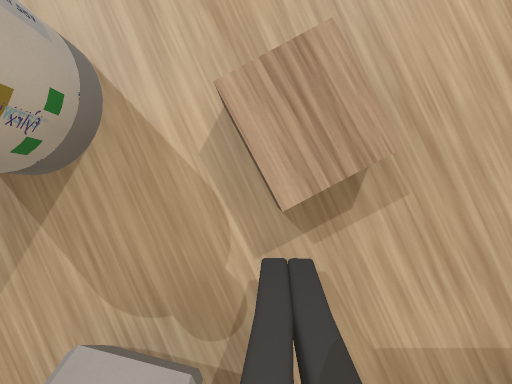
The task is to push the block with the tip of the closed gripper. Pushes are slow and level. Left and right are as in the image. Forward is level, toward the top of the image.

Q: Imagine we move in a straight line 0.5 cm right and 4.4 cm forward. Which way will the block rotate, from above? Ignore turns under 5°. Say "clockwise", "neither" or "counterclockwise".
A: clockwise

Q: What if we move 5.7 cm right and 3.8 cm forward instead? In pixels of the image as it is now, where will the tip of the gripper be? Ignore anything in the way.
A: (436, 173)

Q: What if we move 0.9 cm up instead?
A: (288, 277)

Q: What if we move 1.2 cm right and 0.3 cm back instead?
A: (318, 277)

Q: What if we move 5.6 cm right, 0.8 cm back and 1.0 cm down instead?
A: (418, 284)
